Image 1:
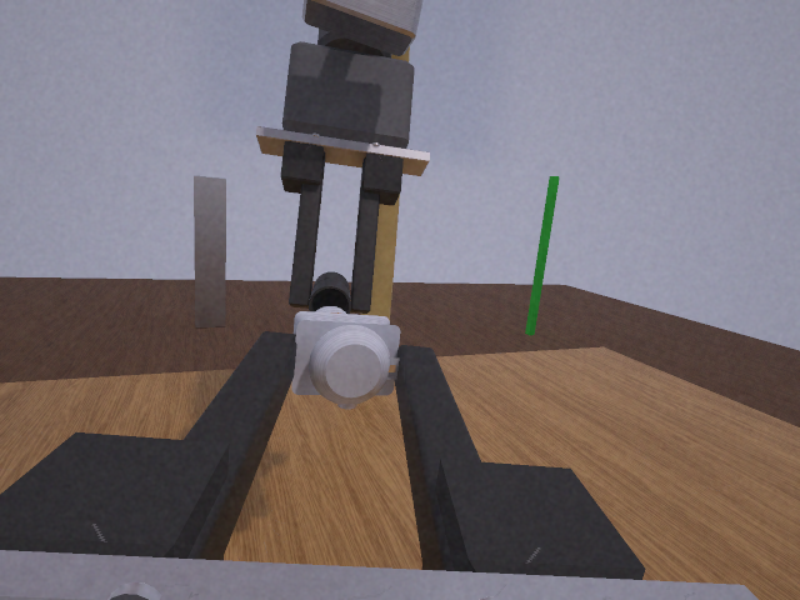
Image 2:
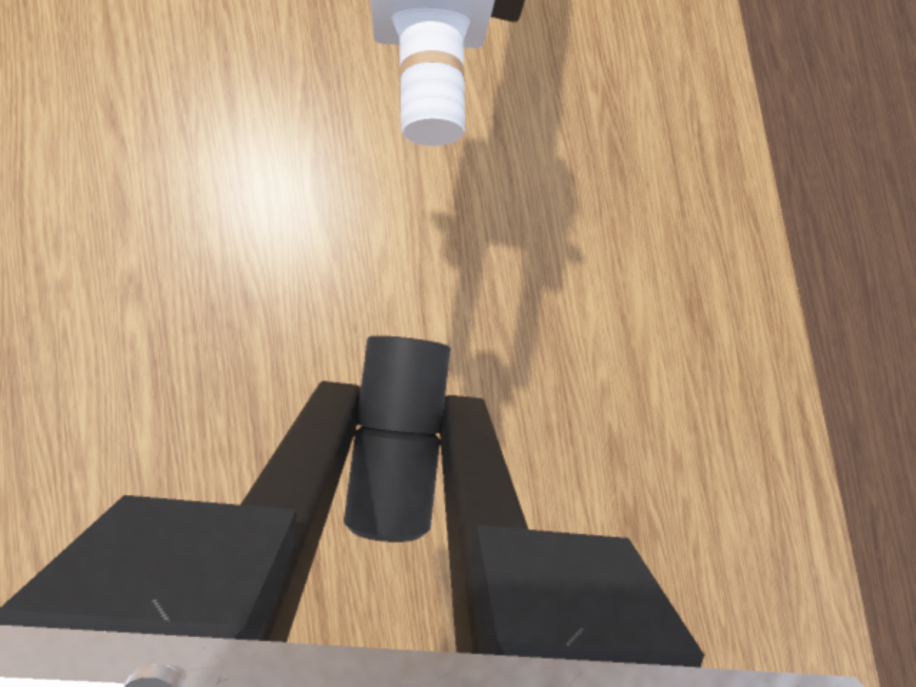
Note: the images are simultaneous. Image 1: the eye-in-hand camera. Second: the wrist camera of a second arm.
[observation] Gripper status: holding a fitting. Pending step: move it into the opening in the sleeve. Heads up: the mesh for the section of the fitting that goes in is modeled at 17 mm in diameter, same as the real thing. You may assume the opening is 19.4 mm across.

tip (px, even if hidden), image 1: (329,326)
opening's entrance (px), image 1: (330,306)
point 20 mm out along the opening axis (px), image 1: (329,316)
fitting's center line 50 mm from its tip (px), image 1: (350,365)
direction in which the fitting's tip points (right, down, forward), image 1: [-0.27, -0.17, 0.95]
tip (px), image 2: (433,132)
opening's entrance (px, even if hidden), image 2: (409,342)
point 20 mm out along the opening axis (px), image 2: (418,268)
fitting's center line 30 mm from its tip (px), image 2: (431,23)
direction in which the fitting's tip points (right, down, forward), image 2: [0.02, 1.00, -0.04]
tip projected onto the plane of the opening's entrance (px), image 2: (408,340)
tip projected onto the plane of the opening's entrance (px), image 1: (331,297)
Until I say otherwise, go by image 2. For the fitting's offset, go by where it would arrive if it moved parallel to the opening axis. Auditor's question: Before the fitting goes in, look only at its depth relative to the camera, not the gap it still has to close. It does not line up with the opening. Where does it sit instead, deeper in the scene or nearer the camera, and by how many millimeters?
Nearer the camera, 5 mm
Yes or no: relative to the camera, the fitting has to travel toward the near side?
No
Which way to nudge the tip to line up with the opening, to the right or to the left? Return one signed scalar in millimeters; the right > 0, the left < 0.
0
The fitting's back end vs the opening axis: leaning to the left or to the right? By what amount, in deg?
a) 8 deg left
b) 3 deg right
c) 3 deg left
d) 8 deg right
a
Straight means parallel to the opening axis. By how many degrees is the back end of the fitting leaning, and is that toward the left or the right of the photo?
8°, toward the left.
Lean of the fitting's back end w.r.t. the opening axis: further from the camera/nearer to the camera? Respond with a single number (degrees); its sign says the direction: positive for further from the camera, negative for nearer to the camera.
-3
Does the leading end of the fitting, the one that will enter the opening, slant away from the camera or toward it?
away
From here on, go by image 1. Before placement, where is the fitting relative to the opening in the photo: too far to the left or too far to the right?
It's too far to the right.
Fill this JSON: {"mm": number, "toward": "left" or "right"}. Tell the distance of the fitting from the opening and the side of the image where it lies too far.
{"mm": 1, "toward": "right"}
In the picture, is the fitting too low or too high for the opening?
It's too high in the picture.
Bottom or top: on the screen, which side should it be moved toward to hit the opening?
bottom
